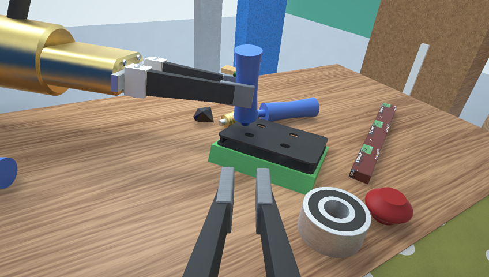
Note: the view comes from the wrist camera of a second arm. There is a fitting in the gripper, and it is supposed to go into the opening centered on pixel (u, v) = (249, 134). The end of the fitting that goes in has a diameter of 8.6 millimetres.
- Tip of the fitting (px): [245, 123]
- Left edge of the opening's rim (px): [244, 133]
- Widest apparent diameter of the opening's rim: 10 px
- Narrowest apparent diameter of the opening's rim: 4 px
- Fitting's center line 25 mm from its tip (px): [246, 101]
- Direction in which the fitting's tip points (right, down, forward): [-0.03, 0.78, 0.63]
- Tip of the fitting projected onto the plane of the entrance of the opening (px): [244, 127]
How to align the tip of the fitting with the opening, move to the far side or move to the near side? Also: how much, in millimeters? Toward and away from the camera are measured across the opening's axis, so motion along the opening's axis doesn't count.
Hard to tell from this view: probably between 20.0 mm to the near side and 9.0 mm to the near side. I'd look again from closer, or from another side.
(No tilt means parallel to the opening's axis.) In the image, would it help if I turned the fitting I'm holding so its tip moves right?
No
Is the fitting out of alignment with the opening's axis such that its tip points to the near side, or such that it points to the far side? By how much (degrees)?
Far side, 17°
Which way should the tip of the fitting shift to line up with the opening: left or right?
Right
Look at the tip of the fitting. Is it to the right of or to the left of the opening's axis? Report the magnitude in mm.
Left, 5.5 mm
